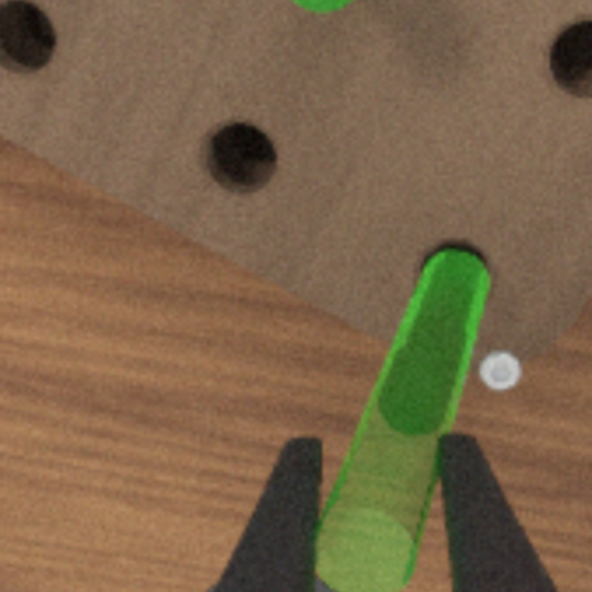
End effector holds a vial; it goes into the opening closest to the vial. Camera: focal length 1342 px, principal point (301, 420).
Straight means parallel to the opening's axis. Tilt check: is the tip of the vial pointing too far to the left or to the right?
right
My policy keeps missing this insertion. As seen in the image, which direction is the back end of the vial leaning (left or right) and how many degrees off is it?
Left, 5 degrees
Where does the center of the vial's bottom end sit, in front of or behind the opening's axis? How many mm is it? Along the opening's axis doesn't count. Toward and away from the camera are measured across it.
2.3 mm in front
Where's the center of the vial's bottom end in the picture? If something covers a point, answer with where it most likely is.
(455, 281)
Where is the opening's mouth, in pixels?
(454, 278)
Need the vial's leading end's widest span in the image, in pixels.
62
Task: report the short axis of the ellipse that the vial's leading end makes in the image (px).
58
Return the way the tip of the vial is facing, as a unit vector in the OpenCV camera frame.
[0.21, -0.41, 0.89]
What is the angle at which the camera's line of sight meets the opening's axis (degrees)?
19
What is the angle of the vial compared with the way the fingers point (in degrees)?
10
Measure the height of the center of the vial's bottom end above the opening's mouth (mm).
8.0
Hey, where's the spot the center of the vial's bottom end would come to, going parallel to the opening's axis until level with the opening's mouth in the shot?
(456, 264)
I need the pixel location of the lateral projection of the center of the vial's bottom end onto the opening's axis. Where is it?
(453, 296)
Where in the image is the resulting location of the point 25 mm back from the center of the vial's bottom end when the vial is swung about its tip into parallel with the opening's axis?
(450, 343)
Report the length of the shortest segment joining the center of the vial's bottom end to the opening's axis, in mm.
2.3
